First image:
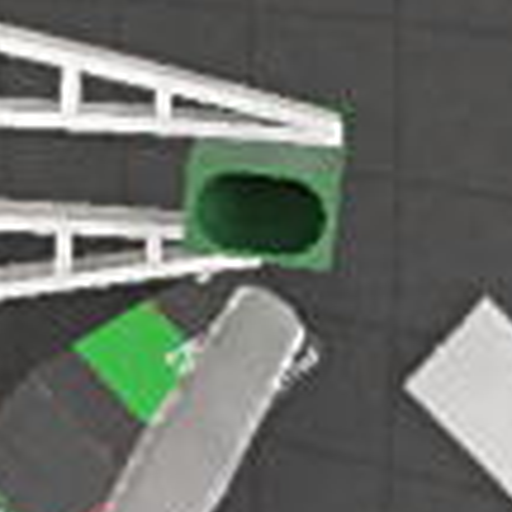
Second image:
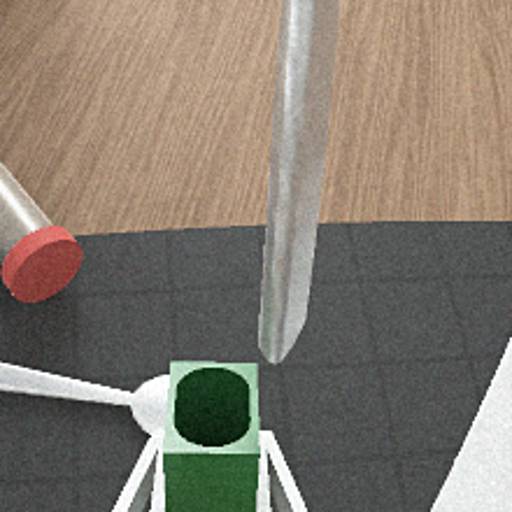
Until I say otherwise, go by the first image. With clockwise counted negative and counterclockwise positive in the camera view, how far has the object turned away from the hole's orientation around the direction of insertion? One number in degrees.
-29.5°
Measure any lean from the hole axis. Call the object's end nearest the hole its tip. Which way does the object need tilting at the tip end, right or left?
Left
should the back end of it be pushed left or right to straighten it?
right
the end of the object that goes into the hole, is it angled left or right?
right
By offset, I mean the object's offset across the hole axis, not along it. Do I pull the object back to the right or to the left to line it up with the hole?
left
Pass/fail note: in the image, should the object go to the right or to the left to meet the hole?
To the left
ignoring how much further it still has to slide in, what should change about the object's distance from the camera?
make it closer
